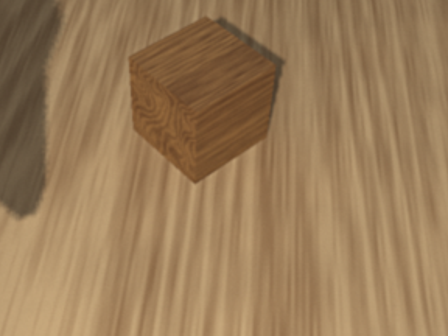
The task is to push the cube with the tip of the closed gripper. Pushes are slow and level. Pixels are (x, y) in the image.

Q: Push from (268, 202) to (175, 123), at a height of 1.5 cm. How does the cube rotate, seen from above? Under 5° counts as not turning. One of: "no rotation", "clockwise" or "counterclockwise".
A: clockwise
